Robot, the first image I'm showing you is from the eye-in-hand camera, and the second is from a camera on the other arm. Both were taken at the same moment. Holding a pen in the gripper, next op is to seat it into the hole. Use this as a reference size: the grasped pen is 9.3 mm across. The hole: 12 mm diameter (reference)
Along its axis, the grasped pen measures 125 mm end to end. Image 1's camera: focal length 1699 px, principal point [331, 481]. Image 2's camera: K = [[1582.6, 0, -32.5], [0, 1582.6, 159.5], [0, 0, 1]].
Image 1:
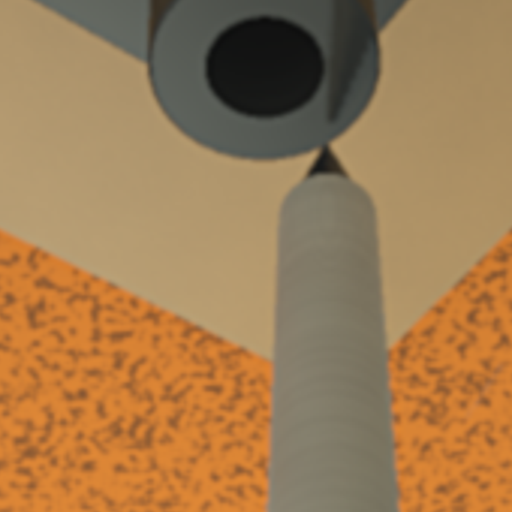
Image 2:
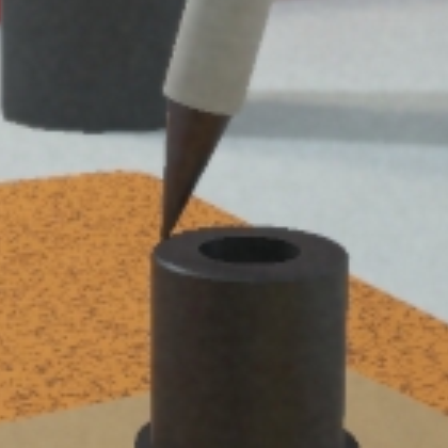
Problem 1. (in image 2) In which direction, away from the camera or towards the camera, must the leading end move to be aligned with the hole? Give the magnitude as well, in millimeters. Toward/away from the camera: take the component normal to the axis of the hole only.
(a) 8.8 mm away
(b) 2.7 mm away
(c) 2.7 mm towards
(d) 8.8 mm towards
b

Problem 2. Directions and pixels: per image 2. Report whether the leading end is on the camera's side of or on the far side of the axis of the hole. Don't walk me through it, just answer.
Camera's side
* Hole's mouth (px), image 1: [264, 68]

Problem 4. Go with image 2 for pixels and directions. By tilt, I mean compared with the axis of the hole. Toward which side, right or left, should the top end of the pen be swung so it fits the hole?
left

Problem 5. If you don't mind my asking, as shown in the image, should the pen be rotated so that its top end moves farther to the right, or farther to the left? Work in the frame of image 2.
Its top end should move 14.4° farther to the left.
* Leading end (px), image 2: [164, 239]
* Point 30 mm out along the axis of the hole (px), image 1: [274, 268]
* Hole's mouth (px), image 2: [249, 249]
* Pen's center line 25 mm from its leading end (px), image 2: [220, 36]
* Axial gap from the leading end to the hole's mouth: 1.9 mm
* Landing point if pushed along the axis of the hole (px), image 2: [164, 255]
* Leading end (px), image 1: [326, 148]
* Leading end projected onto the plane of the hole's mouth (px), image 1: [325, 136]
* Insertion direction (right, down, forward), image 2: [0.03, 0.97, 0.23]

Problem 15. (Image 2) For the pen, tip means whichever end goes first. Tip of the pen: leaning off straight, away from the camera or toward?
Away

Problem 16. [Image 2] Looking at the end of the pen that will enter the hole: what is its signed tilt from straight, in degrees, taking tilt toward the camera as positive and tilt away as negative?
-2.6°
